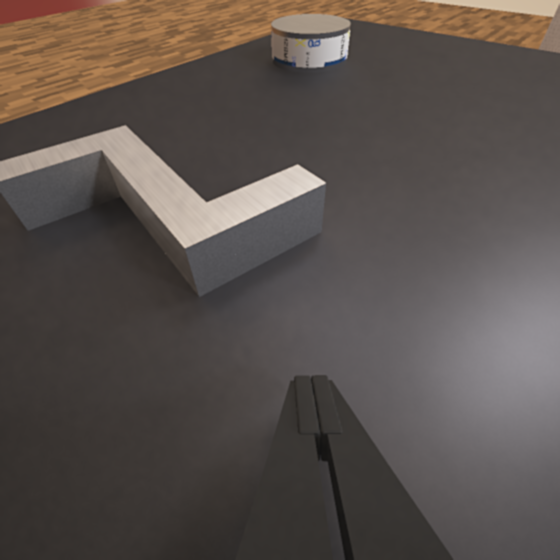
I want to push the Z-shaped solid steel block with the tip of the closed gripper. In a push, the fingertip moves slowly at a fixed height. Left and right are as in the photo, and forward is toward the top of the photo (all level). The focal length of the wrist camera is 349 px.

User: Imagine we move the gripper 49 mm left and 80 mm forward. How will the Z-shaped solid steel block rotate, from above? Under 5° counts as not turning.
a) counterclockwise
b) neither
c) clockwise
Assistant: b
